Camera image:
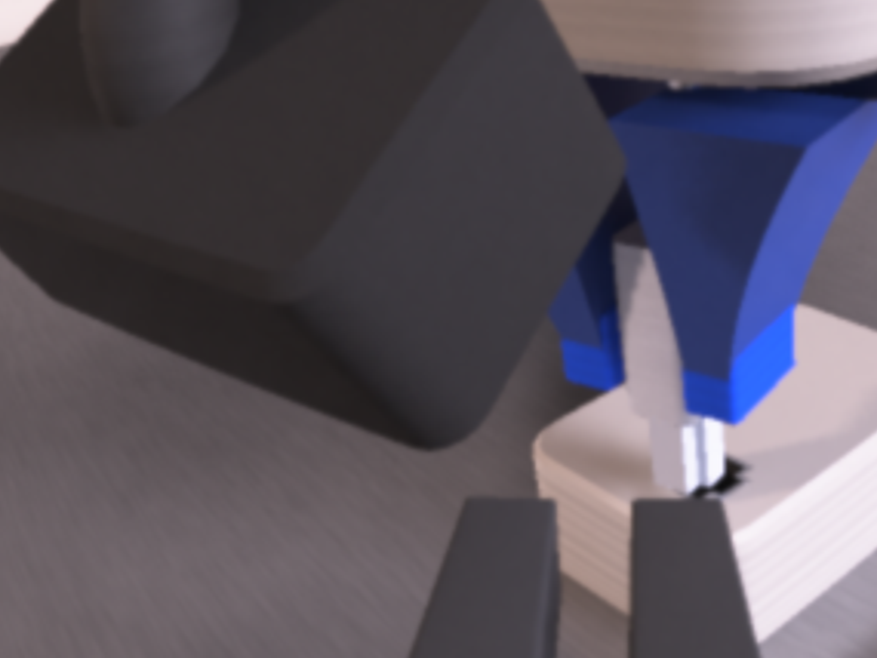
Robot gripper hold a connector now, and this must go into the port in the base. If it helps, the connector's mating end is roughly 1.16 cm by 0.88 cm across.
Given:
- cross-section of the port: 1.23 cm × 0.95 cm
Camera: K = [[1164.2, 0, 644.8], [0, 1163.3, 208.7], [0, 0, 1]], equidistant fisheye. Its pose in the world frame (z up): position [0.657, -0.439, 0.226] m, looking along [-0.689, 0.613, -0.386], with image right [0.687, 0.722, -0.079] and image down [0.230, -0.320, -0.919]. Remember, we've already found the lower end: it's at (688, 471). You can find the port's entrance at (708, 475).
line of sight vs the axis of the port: 54°
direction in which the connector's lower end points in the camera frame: [0.08, 0.92, 0.39]

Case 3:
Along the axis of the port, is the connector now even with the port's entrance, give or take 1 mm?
no
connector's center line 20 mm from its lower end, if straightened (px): (681, 372)
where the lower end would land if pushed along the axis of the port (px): (690, 488)

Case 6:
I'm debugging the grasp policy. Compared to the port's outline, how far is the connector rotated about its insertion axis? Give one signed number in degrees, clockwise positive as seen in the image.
-14°

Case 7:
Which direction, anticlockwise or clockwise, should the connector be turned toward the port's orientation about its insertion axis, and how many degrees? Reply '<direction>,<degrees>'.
clockwise,14

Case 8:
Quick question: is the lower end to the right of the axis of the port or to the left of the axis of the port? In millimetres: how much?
left, 3.3 mm

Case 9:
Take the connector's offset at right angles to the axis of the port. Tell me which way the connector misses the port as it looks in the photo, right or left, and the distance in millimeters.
Left, 3.3 millimeters

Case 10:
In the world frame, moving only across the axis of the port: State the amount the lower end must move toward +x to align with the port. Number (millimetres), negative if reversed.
-0.2

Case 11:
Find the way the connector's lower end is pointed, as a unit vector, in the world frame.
[0.00, 0.00, -1.00]

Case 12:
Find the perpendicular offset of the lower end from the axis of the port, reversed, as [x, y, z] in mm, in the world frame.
[-0.2, 4.7, 0.0]

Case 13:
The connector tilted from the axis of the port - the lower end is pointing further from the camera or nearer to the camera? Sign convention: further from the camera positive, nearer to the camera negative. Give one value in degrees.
0

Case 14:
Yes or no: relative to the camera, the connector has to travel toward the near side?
No
